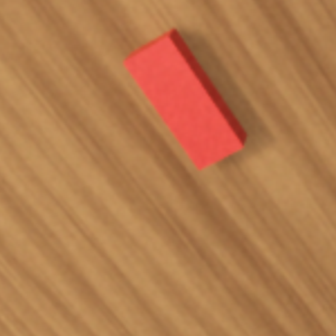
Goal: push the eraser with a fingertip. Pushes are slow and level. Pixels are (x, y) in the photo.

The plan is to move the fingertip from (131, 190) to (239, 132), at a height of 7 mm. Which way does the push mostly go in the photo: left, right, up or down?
right

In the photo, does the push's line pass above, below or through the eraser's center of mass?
Below it

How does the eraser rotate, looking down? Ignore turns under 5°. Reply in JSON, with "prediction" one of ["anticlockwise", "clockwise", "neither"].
{"prediction": "anticlockwise"}
